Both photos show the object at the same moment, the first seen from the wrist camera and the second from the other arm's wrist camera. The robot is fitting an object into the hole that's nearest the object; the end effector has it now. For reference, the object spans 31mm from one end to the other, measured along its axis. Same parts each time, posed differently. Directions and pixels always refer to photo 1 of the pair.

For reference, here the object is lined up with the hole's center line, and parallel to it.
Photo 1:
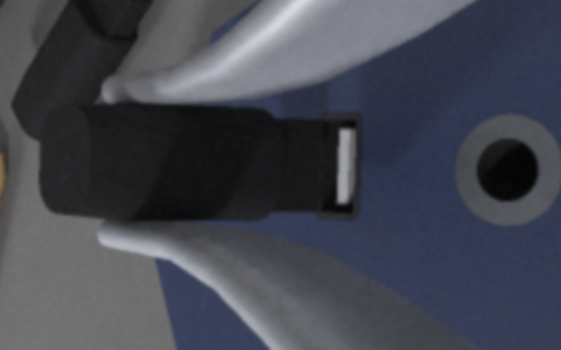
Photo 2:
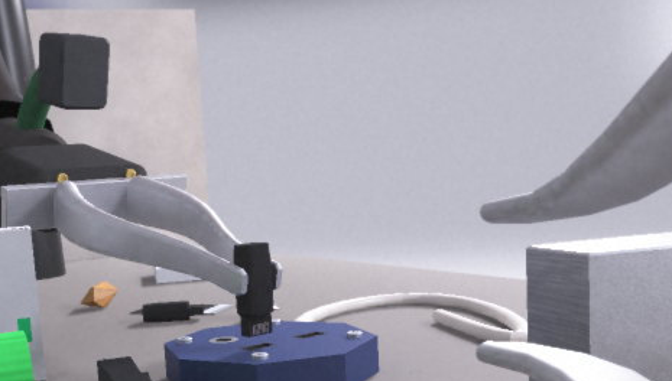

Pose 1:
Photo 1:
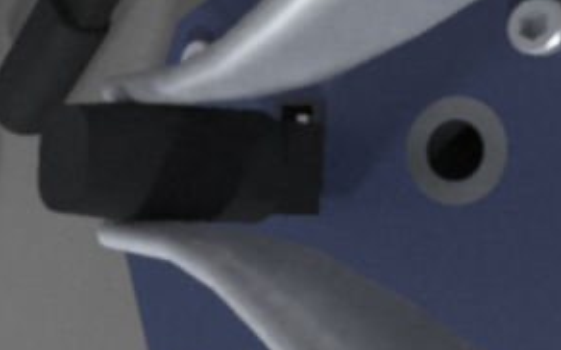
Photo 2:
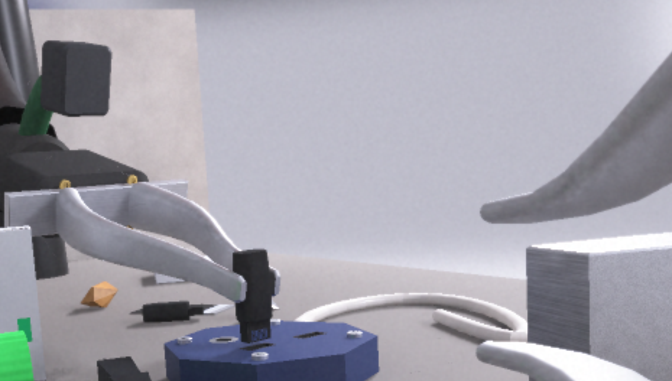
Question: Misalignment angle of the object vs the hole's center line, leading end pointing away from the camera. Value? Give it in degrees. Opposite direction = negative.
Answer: -1
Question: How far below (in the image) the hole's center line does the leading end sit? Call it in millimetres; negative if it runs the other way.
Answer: 2.0
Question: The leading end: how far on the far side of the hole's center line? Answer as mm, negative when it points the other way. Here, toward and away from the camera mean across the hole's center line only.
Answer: -3.4
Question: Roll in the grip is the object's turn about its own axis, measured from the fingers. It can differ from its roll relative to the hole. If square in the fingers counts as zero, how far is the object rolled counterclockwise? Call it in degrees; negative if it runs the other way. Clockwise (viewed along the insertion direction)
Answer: 0
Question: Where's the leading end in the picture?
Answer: [308, 169]
